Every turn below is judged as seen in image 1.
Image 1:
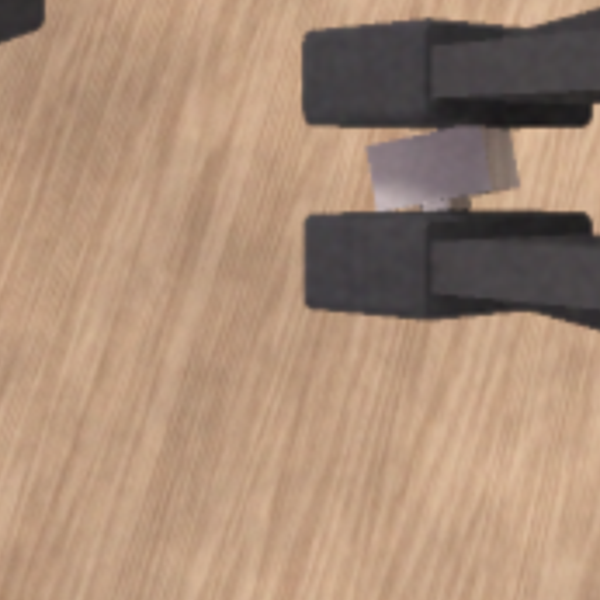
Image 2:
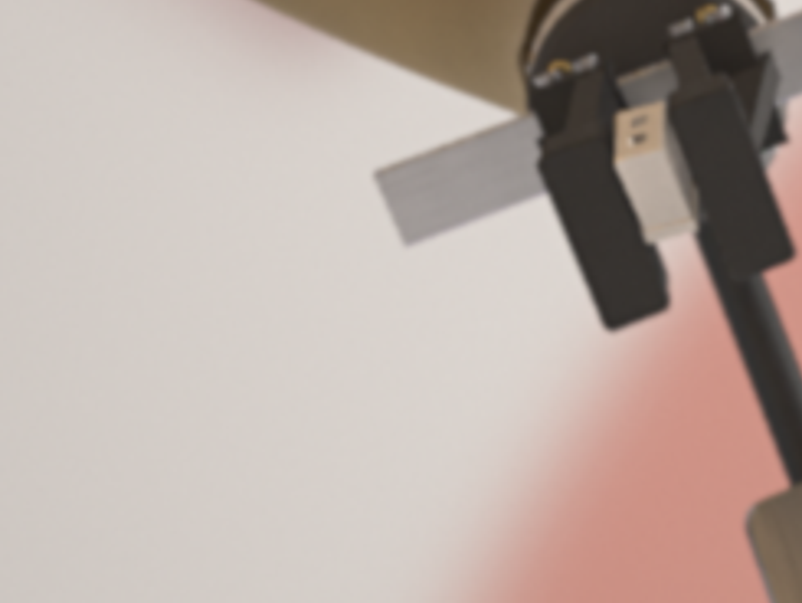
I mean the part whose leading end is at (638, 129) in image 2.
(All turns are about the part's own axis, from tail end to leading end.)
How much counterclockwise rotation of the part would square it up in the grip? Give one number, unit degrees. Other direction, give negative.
-11
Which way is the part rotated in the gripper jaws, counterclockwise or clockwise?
Counterclockwise
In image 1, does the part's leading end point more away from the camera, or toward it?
Away
